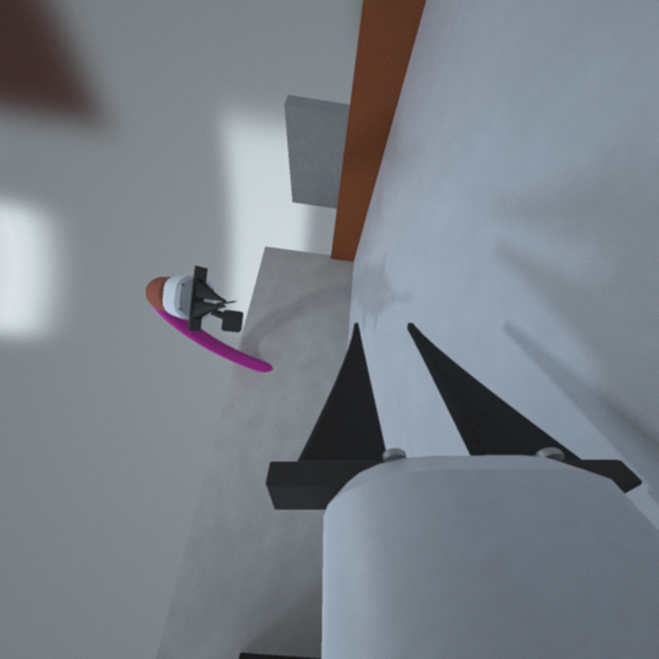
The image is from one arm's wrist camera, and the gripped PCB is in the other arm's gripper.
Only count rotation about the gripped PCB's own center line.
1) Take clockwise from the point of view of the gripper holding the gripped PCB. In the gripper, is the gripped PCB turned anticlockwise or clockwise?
clockwise

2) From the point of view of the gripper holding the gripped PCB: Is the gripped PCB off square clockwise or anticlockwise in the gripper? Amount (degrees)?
19 degrees clockwise

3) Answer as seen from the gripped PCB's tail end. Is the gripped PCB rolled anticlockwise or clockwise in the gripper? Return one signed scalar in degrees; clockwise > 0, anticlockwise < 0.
19
